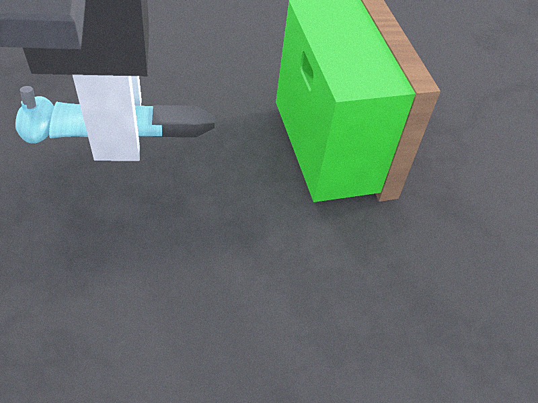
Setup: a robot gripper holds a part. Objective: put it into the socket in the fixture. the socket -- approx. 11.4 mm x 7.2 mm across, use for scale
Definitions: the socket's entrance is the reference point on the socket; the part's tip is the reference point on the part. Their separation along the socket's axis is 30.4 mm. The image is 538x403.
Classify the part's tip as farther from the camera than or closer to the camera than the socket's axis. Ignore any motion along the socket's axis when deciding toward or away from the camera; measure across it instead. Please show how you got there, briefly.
Tip at (214, 121), socket at (306, 71)
Gap along the axis ≈ 30.4 mm
Pushed straight in, it lands at (303, 112)
Its miss has a component of 6.4 px farther from the camera
Scale that way ≈ 0.91 px/mm
Offset = 6.4 / 0.91 = 7.0 mm
Final answer: farther
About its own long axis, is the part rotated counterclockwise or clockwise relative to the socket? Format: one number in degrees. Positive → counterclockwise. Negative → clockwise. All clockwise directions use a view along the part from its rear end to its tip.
8
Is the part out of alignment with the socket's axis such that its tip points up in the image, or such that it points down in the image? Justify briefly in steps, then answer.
Tip at (214, 121)
50 mm back along its center line: (54, 119)
If it were straight, that would be at (53, 139)
The difference has a component of 19.0 px up in the image
At about 3.27 px/mm, that's 19.0 / 3.27 = 5.8 mm
Its rear end leans asin(5.8 / 50) = 7° that way, so its tip points down in the image
Final answer: down
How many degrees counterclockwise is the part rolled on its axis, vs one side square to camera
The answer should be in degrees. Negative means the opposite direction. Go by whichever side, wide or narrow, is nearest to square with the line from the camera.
-36
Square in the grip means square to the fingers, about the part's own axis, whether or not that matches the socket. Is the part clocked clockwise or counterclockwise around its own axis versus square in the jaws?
counterclockwise
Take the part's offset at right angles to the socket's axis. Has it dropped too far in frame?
Yes
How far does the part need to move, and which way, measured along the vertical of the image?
13.1 mm toward the top
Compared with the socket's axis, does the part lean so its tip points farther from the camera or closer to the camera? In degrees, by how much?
closer, 7 degrees
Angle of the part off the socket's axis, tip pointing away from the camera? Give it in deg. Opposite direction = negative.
-7
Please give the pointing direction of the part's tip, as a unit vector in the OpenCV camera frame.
[0.99, 0.00, 0.13]
